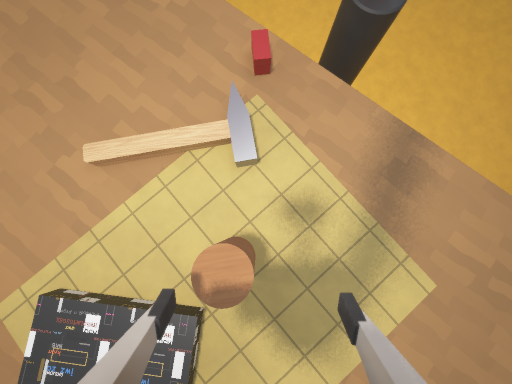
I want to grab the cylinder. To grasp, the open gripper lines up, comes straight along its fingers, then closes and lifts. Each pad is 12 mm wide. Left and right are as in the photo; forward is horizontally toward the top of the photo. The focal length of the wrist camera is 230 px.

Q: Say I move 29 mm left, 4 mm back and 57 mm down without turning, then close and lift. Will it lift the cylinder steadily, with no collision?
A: Yes

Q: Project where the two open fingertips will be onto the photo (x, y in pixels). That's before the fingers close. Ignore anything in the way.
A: (165, 282) and (283, 285)

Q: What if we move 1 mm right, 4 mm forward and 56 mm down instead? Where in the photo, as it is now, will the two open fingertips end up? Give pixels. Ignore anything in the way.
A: (198, 273) and (317, 276)

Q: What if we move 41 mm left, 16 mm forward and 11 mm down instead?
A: (125, 268) and (273, 272)

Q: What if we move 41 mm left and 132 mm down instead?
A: (180, 263) and (266, 265)

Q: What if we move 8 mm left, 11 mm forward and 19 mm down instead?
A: (174, 273) and (317, 276)

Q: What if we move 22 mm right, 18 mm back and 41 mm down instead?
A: (220, 305) and (349, 308)

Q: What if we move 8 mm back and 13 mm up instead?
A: (167, 318) and (346, 323)

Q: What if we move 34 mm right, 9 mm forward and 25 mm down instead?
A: (232, 275) and (371, 278)

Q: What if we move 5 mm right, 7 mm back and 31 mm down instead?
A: (195, 295) and (331, 298)
